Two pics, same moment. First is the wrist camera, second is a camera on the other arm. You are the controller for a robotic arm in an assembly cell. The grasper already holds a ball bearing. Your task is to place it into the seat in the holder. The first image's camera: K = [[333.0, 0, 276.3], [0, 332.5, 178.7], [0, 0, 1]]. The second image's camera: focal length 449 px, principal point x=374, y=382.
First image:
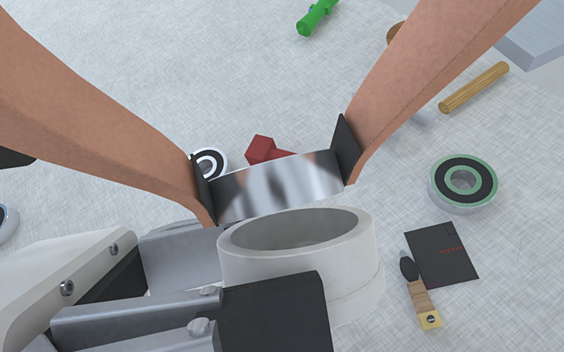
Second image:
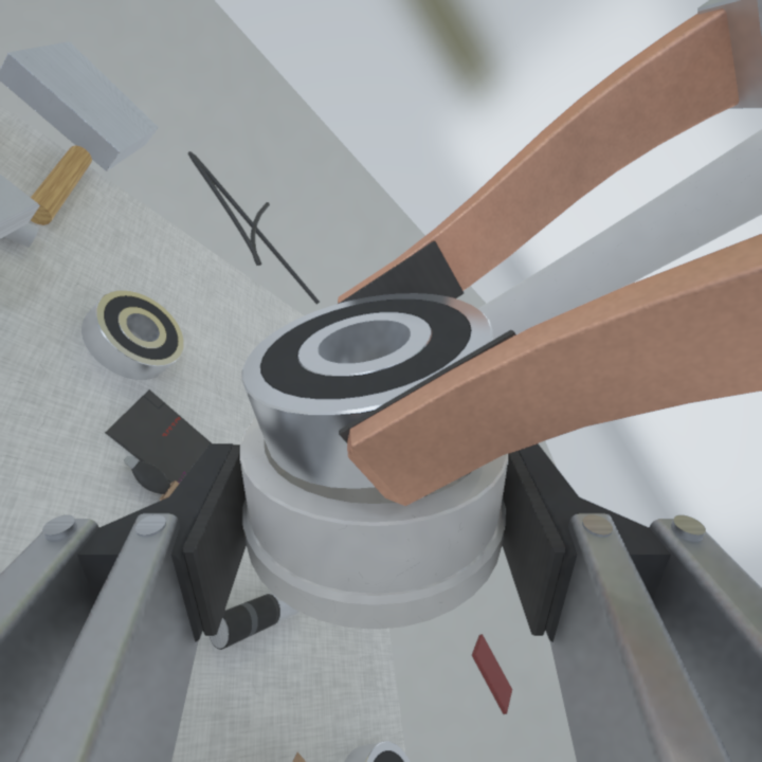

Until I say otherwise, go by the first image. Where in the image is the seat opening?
x=293, y=225
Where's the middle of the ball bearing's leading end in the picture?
x=281, y=206
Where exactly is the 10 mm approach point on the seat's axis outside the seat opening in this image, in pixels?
x=289, y=198
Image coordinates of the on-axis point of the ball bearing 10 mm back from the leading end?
x=274, y=179
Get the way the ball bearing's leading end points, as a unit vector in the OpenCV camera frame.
[0.25, 0.97, -0.04]
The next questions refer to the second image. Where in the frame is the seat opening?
x=374, y=431
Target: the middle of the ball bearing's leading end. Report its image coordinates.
x=378, y=405
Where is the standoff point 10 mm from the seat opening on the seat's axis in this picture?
x=374, y=389
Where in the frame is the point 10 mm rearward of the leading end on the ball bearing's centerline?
x=368, y=362
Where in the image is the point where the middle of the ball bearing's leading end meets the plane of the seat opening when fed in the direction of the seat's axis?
x=377, y=439
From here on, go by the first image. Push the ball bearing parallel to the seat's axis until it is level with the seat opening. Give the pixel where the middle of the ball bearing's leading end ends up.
x=284, y=227
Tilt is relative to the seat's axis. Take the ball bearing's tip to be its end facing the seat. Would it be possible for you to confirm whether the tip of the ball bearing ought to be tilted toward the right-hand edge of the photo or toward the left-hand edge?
It ought to be tilted toward the left-hand edge.
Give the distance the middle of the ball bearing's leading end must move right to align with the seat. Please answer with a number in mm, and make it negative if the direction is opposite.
3.1
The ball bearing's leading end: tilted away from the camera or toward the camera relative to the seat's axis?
toward
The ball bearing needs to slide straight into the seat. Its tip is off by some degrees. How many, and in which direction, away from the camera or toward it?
10 degrees, toward the camera.
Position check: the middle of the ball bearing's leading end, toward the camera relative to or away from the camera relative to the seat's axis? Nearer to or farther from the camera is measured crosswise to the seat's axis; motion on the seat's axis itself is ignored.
toward
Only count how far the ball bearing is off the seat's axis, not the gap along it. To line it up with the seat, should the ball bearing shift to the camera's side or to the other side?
the other side
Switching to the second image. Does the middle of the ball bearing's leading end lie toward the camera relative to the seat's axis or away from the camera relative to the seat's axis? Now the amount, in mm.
3.2 mm toward
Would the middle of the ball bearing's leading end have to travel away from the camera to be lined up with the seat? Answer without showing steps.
yes
